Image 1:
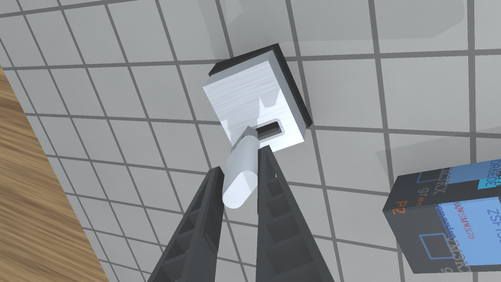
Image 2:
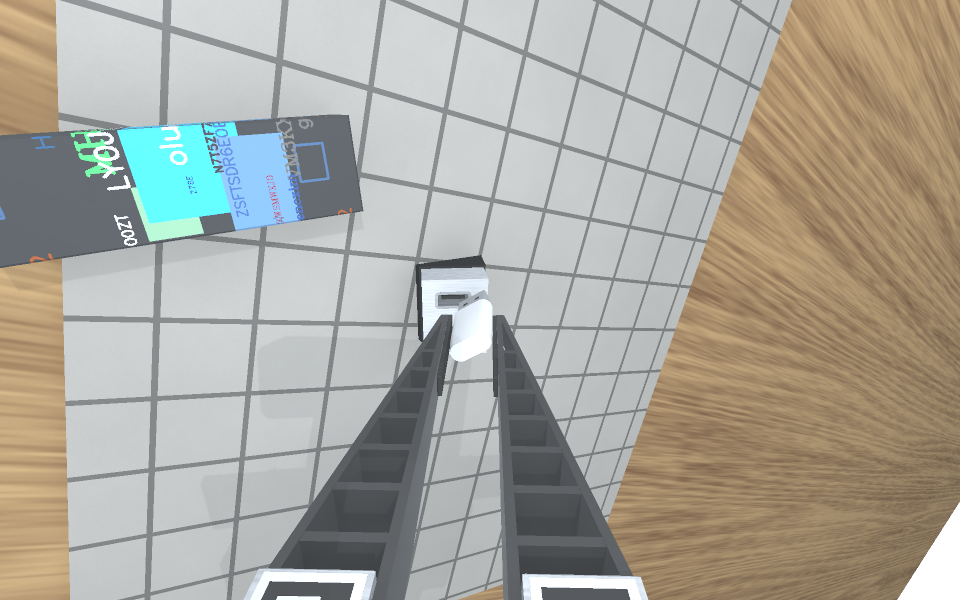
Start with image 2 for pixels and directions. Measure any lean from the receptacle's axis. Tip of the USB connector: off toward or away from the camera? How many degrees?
Away, 2°
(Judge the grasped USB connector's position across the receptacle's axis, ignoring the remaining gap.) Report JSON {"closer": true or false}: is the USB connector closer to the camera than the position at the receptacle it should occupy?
{"closer": false}
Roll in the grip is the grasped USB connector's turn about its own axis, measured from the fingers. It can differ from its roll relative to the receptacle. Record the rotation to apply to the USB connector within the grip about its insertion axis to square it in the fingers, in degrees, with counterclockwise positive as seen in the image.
-30°
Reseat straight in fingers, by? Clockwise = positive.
+30°
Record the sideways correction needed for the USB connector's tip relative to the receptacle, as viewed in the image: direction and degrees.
Left, 8°
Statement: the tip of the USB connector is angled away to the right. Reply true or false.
true
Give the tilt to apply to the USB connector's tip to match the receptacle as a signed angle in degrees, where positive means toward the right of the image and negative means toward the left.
-8°
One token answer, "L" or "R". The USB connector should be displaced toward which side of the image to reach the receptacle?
L
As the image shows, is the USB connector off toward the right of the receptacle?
Yes
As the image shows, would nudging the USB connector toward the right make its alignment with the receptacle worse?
Yes
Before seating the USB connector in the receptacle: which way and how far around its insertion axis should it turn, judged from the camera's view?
clockwise 31°
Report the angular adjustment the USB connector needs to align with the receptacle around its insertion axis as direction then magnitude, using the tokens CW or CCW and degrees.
CW 31
